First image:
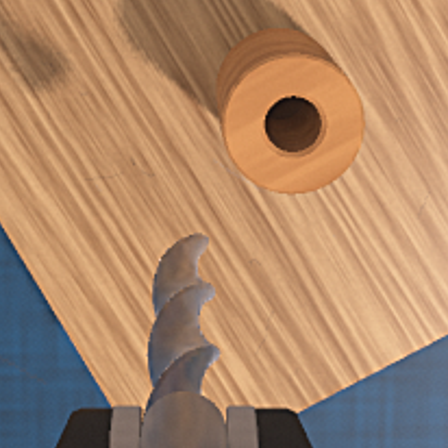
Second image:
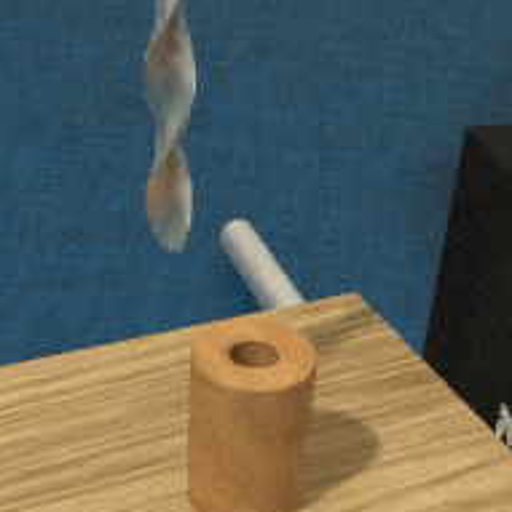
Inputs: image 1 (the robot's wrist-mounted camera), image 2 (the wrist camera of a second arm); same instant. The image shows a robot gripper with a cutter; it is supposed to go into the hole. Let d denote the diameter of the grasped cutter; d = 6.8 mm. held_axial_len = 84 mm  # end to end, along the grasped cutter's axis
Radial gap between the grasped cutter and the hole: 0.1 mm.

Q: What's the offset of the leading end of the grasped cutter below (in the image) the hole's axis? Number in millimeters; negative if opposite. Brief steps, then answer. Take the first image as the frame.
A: Leading end at (183, 252), hole at (293, 125)
Gap along the axis ≈ 8.4 mm
Pushed straight in, it lands at (183, 232)
Its miss has a component of 107.1 px toward the bottom of the picture
Scale that way ≈ 7.95 px/mm
Offset = 107.1 / 7.95 = 13.5 mm
Final answer: 13.5
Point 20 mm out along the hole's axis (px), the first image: (309, 163)
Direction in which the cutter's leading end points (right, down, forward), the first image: [0.00, -0.17, 0.98]
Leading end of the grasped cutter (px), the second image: (168, 240)
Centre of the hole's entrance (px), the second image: (254, 351)
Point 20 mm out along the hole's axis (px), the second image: (263, 217)
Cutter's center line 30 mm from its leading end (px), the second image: (169, 19)
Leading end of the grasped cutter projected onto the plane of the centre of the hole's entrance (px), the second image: (167, 291)
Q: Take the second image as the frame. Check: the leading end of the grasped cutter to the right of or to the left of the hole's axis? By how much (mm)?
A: Left, 12.5 mm
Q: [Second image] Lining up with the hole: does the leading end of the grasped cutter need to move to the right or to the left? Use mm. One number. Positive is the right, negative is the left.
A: 12.5
